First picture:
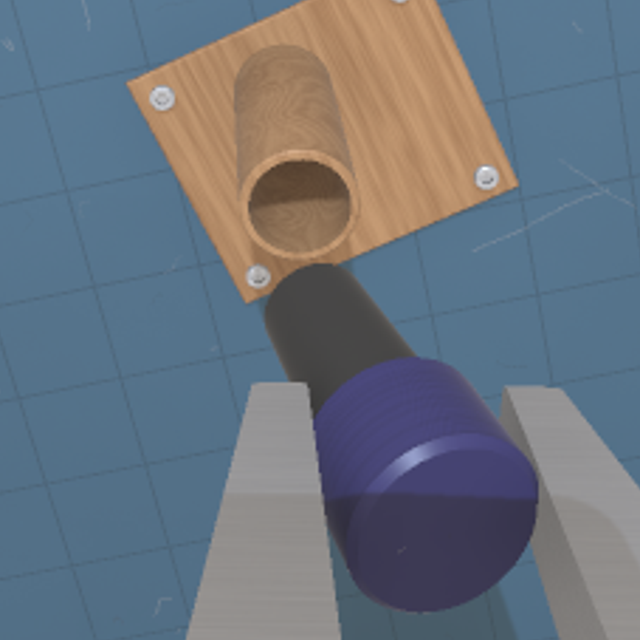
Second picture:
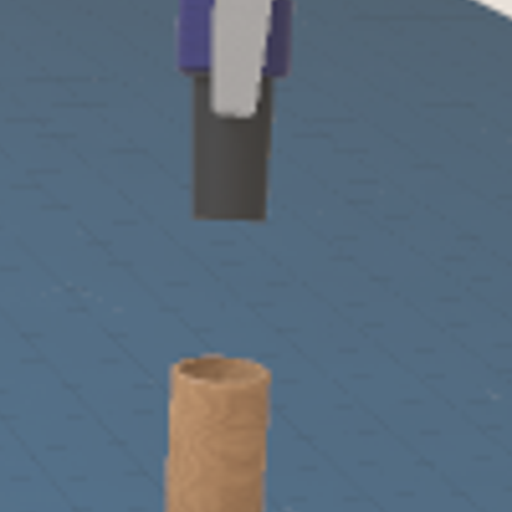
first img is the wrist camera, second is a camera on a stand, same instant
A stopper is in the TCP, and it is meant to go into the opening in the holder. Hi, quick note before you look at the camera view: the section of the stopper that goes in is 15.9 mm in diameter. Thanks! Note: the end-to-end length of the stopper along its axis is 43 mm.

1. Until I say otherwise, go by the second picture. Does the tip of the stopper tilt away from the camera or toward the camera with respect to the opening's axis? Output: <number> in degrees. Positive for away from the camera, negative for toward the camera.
-14
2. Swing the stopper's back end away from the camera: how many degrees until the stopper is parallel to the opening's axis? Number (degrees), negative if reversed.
-14
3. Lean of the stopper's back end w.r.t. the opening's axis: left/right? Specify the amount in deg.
left, 1°
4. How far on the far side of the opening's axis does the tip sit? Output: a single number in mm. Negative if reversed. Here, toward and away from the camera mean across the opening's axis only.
-0.1
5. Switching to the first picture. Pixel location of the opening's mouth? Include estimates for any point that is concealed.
(299, 206)
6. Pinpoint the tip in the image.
(314, 310)
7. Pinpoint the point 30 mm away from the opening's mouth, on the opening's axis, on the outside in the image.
(314, 309)
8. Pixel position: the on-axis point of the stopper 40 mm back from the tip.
(437, 512)
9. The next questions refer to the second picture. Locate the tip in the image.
(228, 220)
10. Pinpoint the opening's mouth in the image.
(221, 370)
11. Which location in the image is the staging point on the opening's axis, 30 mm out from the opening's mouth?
(229, 220)
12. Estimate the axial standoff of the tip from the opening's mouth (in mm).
30.2 mm
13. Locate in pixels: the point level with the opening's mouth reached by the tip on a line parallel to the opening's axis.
(221, 370)
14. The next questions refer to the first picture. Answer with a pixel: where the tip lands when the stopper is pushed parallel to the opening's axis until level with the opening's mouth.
(299, 206)
